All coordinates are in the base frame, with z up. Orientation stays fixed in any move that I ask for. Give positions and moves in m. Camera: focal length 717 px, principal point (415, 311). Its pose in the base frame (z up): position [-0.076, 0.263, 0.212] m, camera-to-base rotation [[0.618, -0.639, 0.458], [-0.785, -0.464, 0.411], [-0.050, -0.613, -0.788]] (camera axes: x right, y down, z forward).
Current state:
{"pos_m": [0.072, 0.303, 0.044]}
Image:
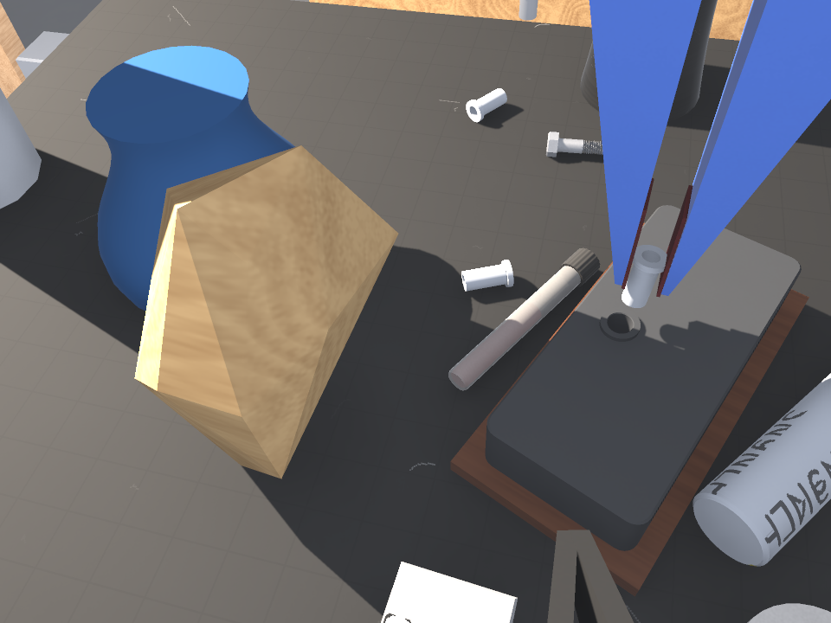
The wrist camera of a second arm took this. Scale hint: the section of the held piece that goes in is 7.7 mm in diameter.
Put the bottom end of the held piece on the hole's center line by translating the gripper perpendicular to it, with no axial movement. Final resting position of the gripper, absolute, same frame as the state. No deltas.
[0.068, 0.304, 0.044]
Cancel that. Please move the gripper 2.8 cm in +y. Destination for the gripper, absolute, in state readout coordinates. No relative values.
[0.072, 0.331, 0.044]
